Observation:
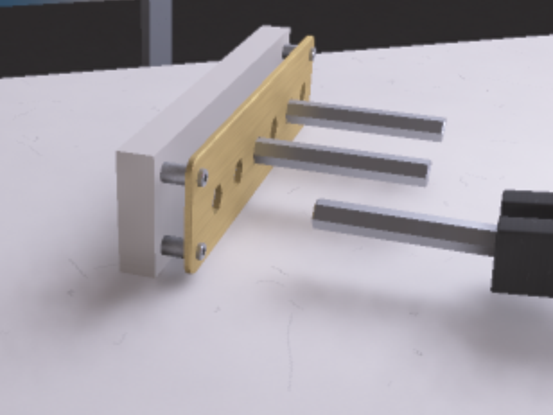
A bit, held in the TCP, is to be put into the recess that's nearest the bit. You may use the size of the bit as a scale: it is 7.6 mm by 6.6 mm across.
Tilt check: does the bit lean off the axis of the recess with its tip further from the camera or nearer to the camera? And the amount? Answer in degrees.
0 degrees
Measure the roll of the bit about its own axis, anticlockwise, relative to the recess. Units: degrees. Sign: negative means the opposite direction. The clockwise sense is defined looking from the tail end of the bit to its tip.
0
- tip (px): x=314, y=213
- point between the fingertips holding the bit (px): x=496, y=239
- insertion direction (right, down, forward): [-0.94, -0.19, 0.28]
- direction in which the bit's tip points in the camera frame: [-0.94, -0.19, 0.28]
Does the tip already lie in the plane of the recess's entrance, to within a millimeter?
no
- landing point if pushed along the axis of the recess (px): x=217, y=198
